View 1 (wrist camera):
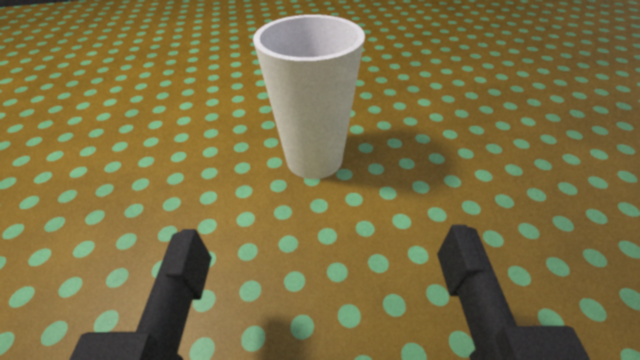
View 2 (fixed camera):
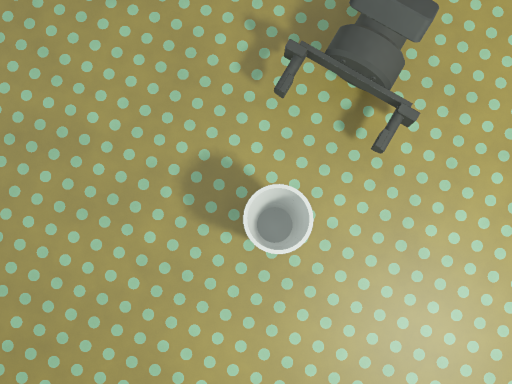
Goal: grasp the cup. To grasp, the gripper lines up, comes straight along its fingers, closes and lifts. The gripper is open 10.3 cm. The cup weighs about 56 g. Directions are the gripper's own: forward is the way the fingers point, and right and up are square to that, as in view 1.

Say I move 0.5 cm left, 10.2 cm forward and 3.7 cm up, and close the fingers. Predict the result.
It's held firmly, and lifts cleanly.

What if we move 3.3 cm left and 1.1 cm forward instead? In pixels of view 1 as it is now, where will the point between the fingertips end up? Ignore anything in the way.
(250, 223)

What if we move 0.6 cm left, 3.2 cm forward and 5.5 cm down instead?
(314, 244)
